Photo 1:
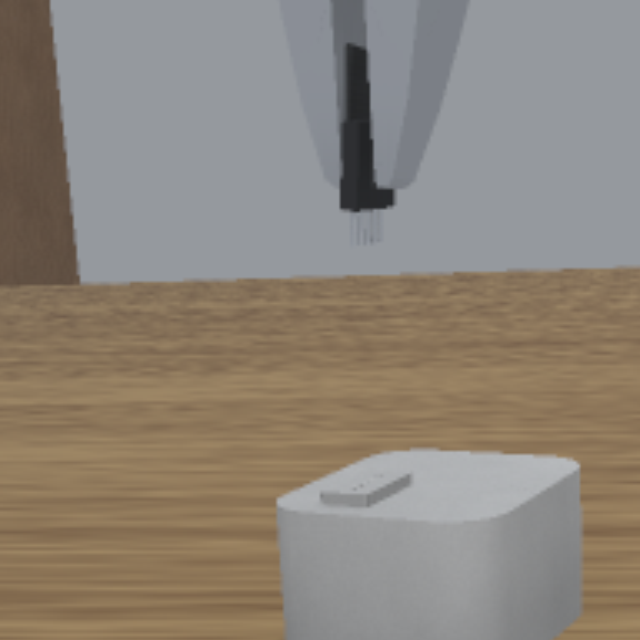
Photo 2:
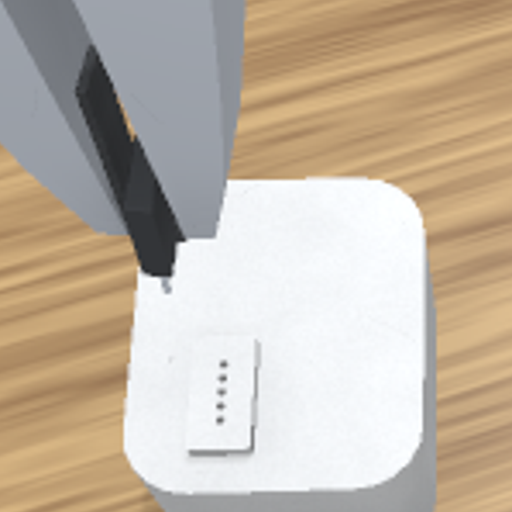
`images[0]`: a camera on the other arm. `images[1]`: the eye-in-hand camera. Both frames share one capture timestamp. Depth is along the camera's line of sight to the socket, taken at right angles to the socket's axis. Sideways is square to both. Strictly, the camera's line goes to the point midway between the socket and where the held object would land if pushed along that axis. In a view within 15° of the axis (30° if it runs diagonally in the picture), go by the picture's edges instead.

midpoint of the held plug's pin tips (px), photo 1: (366, 244)
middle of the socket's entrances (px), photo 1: (366, 481)
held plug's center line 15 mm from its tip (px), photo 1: (369, 161)
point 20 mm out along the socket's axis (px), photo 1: (361, 381)
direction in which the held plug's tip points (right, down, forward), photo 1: [-0.04, 0.94, 0.35]
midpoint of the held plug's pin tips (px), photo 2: (173, 257)
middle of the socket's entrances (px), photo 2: (221, 391)
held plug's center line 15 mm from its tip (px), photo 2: (155, 195)
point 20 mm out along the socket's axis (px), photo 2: (193, 335)
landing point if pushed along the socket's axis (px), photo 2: (243, 402)
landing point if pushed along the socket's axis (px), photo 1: (378, 485)

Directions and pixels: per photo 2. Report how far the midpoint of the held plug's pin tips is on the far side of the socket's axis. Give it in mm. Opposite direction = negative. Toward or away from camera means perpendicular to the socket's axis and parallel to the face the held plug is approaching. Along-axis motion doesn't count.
-3

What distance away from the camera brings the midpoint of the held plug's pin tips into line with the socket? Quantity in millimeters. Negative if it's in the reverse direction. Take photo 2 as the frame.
3

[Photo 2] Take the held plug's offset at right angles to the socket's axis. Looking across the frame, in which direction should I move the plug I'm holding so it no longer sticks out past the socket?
To the left.

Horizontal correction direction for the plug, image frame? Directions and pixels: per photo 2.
left

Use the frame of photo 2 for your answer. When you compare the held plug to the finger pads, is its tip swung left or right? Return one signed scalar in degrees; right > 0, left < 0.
-5

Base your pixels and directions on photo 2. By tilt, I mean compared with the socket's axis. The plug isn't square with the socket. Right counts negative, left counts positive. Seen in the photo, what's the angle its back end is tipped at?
-5°
